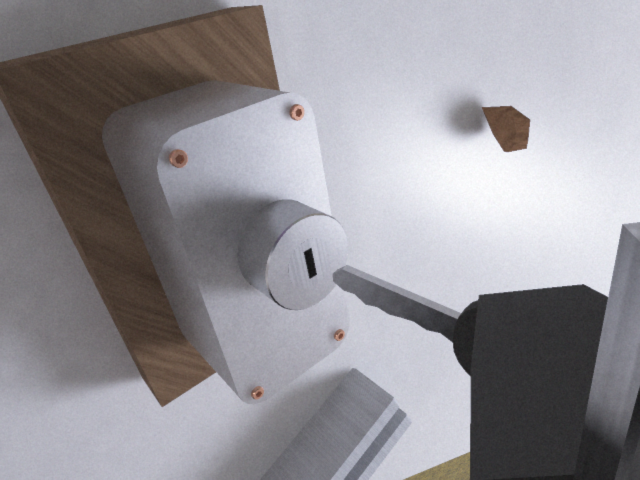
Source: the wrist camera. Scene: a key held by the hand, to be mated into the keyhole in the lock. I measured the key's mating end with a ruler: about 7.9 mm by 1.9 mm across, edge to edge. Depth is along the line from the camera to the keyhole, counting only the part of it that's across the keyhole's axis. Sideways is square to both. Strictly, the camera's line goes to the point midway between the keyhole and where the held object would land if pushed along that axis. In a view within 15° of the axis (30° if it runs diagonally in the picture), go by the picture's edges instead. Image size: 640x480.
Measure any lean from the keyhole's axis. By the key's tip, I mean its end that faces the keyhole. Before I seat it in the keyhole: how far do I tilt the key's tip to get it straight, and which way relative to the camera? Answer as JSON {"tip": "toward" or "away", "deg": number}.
{"tip": "away", "deg": 13}
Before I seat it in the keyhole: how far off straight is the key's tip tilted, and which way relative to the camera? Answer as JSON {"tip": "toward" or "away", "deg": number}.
{"tip": "toward", "deg": 13}
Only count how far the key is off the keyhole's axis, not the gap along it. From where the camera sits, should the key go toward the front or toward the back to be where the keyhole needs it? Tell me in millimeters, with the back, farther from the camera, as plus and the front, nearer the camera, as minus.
+1.7 mm
